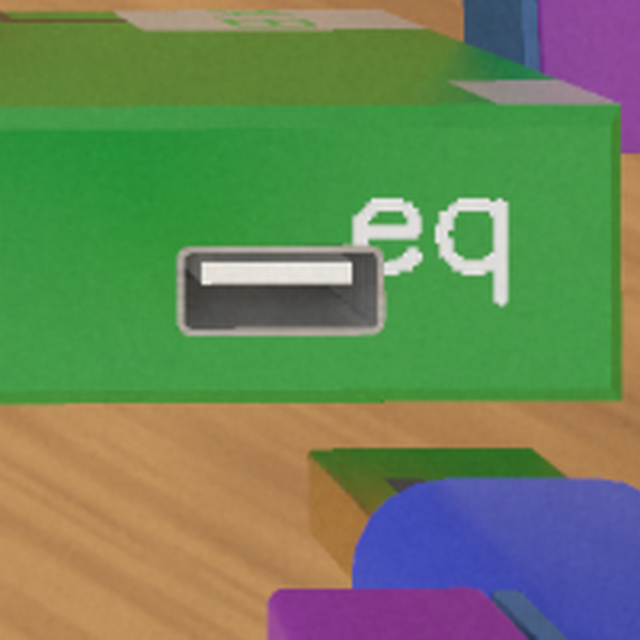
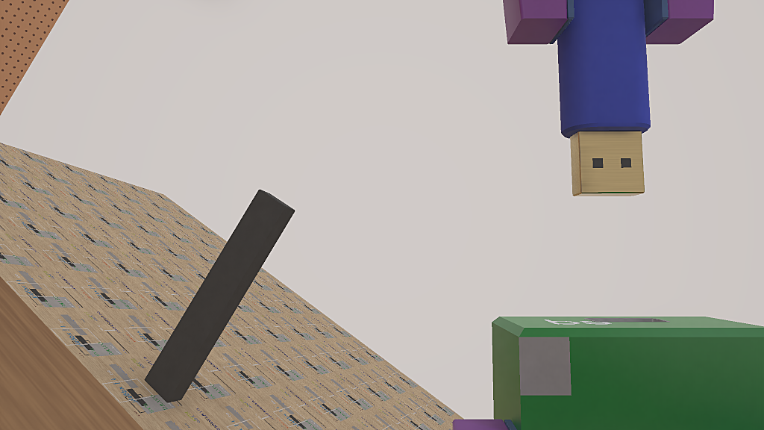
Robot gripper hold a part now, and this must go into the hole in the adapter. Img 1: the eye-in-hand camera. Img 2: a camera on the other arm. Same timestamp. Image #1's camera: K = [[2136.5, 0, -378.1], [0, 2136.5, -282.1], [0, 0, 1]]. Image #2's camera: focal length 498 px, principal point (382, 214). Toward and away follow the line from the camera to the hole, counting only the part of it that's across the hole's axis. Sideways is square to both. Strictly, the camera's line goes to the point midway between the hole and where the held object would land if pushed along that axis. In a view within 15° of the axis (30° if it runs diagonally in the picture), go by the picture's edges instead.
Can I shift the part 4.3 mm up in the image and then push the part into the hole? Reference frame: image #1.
Yes. It's already straight, so go ahead.
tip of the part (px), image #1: (420, 489)
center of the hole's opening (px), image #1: (280, 290)
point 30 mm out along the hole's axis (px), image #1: (465, 453)
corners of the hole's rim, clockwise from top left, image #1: (183, 253), (377, 252), (377, 327), (184, 328)
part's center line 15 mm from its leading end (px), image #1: (543, 607)
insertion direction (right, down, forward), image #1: [0.00, 0.00, 1.00]
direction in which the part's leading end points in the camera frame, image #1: [0.00, 0.00, 1.00]
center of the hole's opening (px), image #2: (626, 320)
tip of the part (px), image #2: (607, 194)
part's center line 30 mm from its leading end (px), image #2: (600, 43)
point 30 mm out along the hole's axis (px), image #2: (618, 154)
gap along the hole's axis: 23.0 mm
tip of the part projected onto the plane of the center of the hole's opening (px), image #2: (613, 317)
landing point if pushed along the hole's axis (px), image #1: (285, 357)
